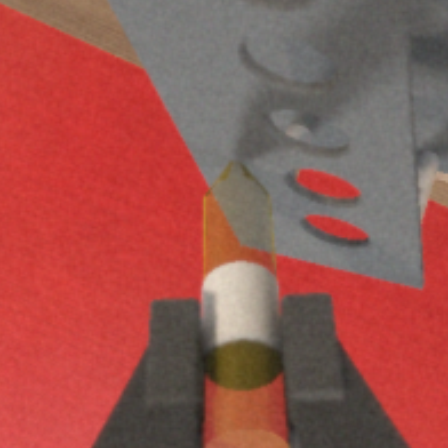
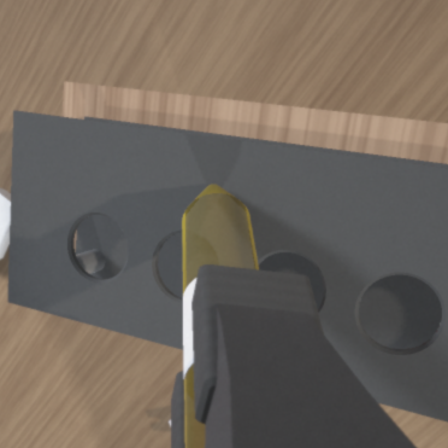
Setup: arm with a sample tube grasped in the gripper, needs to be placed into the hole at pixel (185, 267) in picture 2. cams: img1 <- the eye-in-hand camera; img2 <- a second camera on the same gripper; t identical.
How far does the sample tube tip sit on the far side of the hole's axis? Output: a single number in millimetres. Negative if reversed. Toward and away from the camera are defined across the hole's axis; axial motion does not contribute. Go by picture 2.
-9.3
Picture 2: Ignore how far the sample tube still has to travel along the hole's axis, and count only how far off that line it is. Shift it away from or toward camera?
Away
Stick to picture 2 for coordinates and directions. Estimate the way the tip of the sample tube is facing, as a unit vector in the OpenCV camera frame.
[0.00, -0.66, 0.75]
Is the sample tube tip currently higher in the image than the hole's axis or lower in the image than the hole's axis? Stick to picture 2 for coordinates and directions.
Higher
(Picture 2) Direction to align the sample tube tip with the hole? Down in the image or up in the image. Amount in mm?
Down, 10.3 mm
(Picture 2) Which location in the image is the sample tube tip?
[213, 190]
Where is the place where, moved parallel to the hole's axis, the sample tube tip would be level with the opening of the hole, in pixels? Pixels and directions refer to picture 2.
[215, 190]
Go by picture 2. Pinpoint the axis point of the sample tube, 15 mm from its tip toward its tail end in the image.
[218, 246]
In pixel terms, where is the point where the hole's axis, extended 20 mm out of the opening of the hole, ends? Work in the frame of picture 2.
[131, 293]
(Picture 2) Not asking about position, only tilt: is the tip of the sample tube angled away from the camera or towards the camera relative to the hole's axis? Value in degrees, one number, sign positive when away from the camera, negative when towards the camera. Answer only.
12
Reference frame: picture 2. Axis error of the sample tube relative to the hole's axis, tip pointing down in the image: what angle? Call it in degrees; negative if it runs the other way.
-33
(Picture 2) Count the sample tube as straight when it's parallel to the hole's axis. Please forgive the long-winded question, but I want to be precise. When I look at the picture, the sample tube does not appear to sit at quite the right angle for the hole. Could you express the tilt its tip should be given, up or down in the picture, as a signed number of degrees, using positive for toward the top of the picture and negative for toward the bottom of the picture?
-33°
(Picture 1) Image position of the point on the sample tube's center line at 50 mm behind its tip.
[246, 432]
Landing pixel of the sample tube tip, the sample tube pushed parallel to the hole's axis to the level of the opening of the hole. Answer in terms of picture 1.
[237, 161]
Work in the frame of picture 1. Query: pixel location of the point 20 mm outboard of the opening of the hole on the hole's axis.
[283, 308]
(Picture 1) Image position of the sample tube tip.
[235, 166]
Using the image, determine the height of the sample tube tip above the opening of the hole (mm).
0.9 mm
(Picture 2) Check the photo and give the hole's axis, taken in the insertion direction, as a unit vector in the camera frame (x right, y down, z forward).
[0.39, -0.24, 0.89]
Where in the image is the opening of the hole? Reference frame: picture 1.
[322, 188]
